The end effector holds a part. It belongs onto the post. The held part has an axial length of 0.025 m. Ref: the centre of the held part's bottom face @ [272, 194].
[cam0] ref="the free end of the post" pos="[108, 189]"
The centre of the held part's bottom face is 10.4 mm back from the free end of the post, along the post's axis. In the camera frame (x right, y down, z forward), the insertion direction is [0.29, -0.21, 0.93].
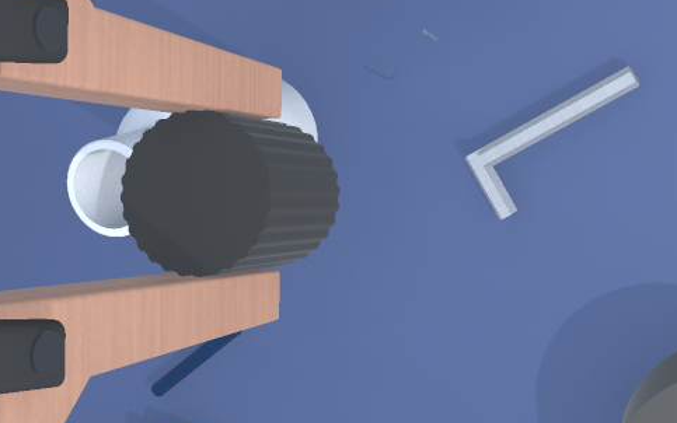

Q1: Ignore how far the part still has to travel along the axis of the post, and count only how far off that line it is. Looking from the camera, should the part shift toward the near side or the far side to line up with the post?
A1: Far side
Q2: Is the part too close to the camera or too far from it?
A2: Too close
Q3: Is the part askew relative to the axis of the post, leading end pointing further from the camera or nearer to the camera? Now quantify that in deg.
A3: Further, 5°
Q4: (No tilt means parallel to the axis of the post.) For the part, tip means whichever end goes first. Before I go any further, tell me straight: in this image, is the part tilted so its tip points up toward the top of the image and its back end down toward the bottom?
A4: No
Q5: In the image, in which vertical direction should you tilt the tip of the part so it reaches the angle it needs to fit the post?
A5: Up
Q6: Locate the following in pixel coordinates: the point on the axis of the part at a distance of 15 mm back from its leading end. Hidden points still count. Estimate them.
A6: [228, 193]
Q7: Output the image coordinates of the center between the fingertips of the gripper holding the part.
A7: [247, 193]
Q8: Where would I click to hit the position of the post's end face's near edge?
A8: [148, 172]
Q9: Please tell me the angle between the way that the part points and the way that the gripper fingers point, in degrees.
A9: 5°
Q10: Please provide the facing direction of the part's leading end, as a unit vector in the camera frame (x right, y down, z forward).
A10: [0.29, -0.01, 0.96]
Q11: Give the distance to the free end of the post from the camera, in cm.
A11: 19.4 cm
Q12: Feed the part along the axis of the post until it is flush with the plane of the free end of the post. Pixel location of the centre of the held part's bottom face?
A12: [298, 181]
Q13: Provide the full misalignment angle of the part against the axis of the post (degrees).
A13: 12°
